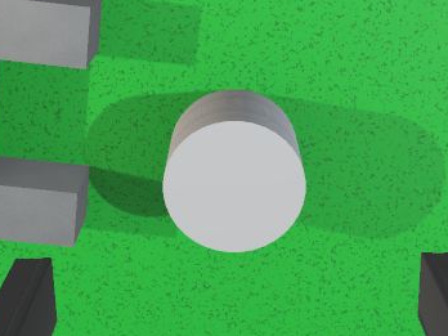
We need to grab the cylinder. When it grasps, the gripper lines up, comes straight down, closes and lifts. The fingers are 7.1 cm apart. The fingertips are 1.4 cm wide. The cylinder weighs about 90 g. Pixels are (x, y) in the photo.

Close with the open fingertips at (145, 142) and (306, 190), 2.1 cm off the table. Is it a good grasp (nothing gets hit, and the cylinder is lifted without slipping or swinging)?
Yes
